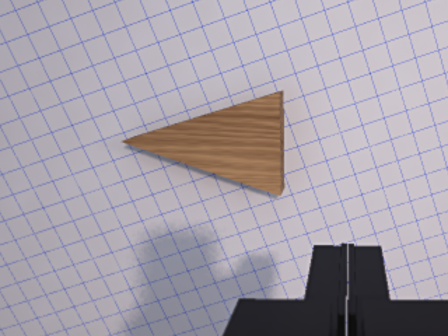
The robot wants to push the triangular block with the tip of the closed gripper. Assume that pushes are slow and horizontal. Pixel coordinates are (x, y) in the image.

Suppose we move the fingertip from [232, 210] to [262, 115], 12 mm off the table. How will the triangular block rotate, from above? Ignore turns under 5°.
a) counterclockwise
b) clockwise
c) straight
a
